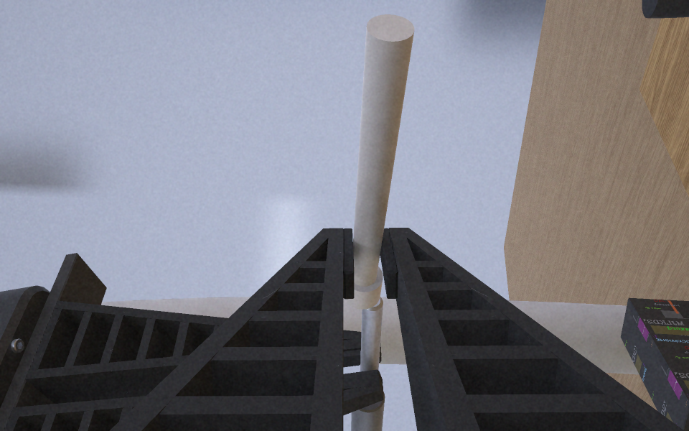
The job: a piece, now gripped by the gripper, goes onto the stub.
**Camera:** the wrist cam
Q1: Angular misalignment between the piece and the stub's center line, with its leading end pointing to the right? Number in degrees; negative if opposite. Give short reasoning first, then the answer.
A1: Leading end at (361, 293)
50 mm back along its center line: (376, 159)
If it were straight, that would be at (365, 146)
The difference has a component of 11.1 px to the right
At about 4.9 px/mm, that's 11.1 / 4.9 = 2.3 mm
Its tail end leans asin(2.3 / 50) = 3° that way, so its leading end points to the left
=> -3
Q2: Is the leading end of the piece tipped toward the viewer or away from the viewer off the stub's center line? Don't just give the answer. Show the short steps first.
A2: If it were straight, the piece would be seen about 37° from end-on
It's seen about 33° from end-on
Its tail end leans 37 - 33 = 4° toward the viewer, so its leading end points away from the viewer
=> Away
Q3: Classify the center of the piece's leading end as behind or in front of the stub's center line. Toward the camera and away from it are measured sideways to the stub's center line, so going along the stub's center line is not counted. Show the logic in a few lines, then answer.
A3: Leading end at (361, 293), stub at (372, 300)
Gap along the axis ≈ 6.4 mm
Pushed straight on, it lands at (361, 308)
Its miss has a component of 8.0 px toward the viewer
Scale that way ≈ 2.96 px/mm
Offset = 8.0 / 2.96 = 2.7 mm
=> In front
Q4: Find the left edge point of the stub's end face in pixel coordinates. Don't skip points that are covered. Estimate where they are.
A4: (365, 300)
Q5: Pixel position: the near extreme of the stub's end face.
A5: (372, 306)
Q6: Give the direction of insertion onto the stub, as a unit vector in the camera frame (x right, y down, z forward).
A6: [0.00, 0.70, 0.71]
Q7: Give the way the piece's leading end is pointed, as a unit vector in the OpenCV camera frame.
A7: [-0.04, 0.64, 0.76]
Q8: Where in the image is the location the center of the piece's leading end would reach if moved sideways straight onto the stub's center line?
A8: (373, 286)
